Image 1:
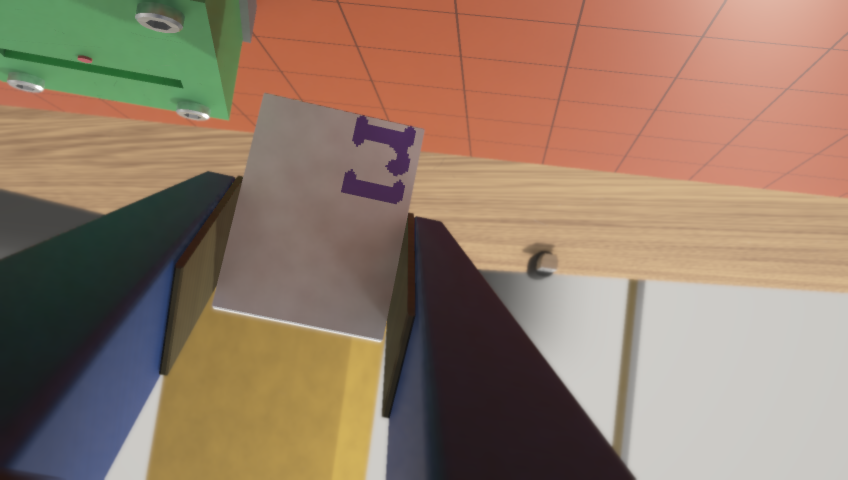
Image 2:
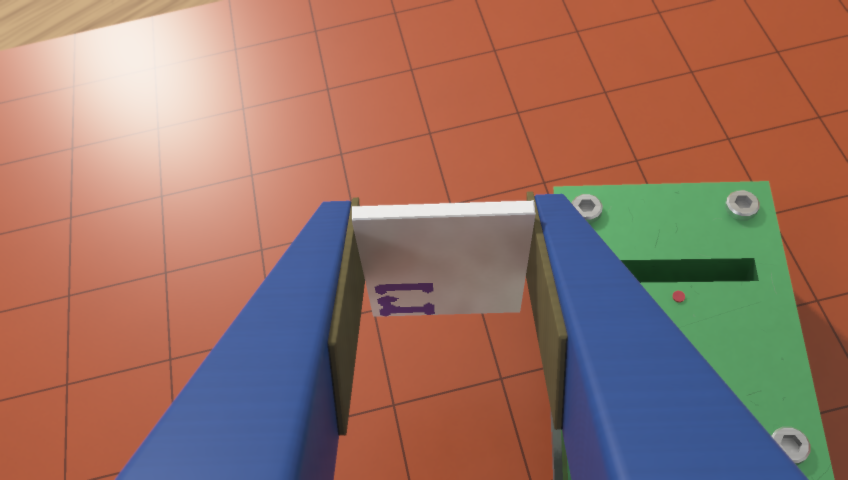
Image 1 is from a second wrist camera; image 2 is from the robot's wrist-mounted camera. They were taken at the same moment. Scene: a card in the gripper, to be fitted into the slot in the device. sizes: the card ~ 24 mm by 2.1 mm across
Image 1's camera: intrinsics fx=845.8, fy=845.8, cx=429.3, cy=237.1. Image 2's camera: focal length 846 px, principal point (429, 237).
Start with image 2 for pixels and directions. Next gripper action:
Tilt the card's rear end 4 degrees left and 4 degrees away from the camera, pivoting on its leading end. Turn it 3 degrees clockwise, as seen from its rear end. Move the card 3.68 cm right and 1.17 cm away from the camera. Then slide it straight in.
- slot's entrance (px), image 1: (92, 68)
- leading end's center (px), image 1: (345, 112)
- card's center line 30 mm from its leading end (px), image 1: (301, 311)
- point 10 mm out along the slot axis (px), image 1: (80, 132)
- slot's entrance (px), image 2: (674, 270)
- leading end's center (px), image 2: (446, 309)
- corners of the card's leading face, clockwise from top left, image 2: (373, 305), (519, 301), (519, 312), (373, 317)
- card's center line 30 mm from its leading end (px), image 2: (443, 217)
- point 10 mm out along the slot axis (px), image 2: (684, 238)
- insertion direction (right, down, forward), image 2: [0.10, 0.54, 0.84]
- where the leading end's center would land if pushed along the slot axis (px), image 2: (447, 314)
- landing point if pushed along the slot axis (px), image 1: (347, 99)
